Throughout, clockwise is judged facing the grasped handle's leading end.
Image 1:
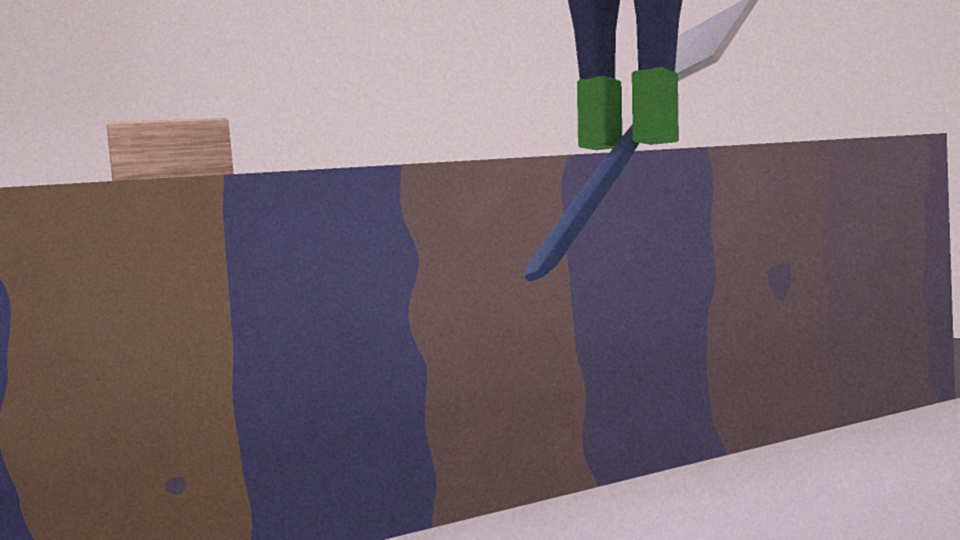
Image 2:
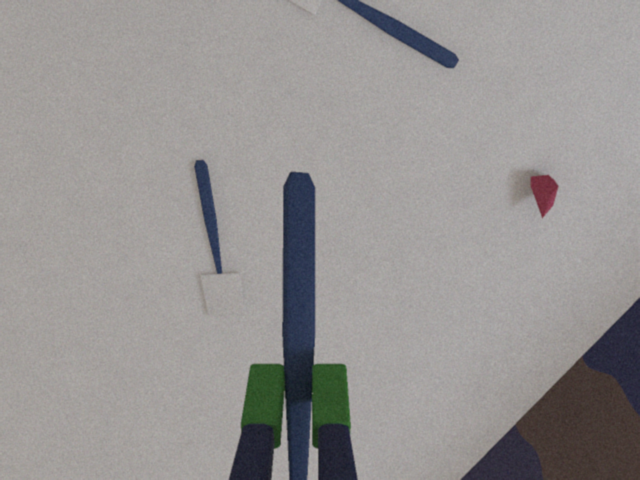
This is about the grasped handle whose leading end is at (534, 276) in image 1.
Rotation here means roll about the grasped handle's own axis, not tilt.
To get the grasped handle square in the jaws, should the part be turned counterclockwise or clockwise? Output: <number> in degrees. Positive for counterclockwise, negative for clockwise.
-18
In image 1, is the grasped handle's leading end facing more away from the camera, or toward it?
Toward
